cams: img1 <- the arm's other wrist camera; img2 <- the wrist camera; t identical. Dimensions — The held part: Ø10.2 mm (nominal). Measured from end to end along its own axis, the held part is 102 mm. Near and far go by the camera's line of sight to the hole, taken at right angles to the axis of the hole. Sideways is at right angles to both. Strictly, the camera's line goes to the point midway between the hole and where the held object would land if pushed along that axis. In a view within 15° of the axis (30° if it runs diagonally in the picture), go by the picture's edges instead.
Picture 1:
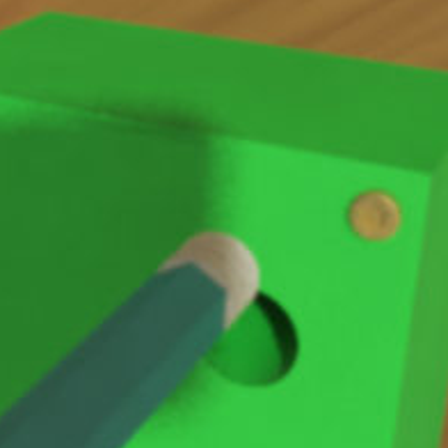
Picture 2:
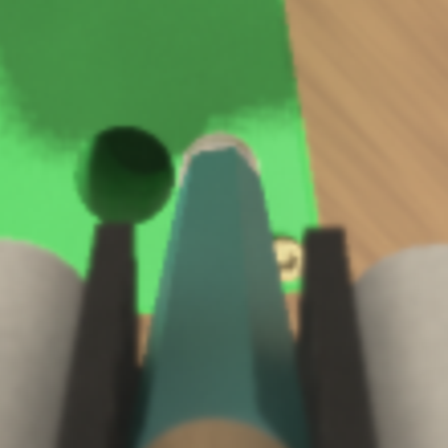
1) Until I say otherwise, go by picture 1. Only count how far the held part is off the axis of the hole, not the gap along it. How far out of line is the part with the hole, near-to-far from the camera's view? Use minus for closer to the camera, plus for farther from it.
-11.3 mm
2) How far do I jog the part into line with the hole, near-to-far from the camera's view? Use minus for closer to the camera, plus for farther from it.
+11.3 mm
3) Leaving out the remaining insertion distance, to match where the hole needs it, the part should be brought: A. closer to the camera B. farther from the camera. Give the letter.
B
